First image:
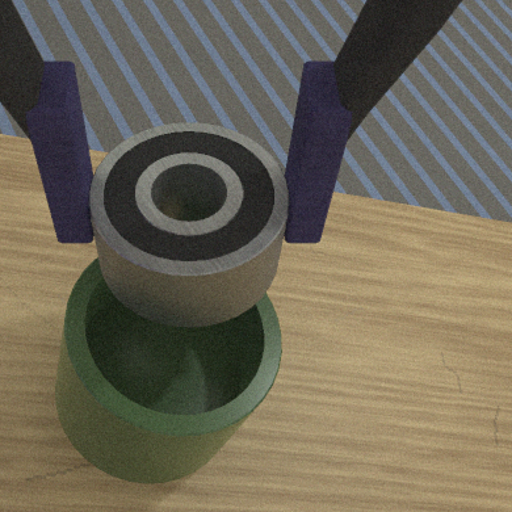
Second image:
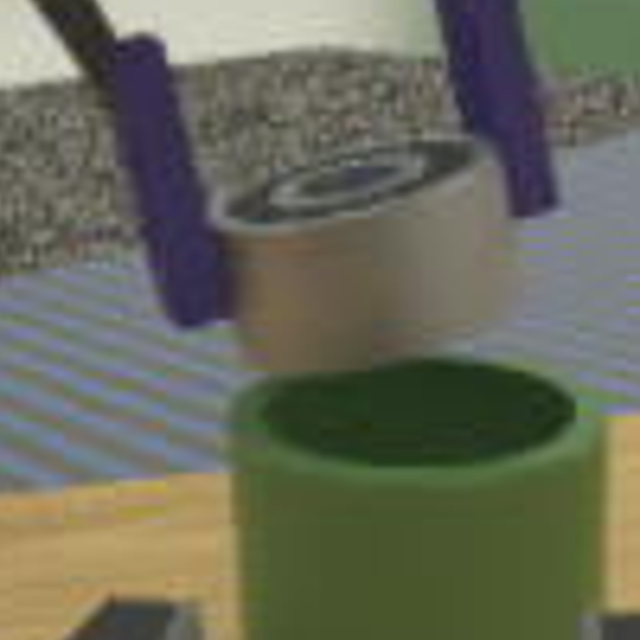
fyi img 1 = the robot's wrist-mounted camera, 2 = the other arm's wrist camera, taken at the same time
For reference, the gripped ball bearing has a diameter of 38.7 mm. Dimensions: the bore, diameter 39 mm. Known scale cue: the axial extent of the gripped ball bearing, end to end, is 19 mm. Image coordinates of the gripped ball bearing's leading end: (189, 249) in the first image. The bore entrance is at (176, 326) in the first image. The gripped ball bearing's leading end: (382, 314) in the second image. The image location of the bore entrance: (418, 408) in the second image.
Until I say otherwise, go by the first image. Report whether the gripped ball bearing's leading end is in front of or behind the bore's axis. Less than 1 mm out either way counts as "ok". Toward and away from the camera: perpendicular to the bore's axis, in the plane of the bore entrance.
behind
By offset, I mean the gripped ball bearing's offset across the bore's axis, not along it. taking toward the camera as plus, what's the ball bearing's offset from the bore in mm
-14.4 mm
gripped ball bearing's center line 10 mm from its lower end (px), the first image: (189, 219)
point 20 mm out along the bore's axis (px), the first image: (198, 279)
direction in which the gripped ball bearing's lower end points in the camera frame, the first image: [0.00, 0.56, 0.83]
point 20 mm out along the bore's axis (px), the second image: (417, 250)
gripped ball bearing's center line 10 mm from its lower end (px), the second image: (364, 242)
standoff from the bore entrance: 7.8 mm
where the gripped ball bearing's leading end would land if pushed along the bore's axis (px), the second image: (383, 371)
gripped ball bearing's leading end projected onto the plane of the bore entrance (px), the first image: (181, 267)
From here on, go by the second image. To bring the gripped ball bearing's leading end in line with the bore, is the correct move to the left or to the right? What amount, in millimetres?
4.4 mm right
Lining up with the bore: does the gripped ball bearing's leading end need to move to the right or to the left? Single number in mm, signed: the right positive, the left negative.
4.4
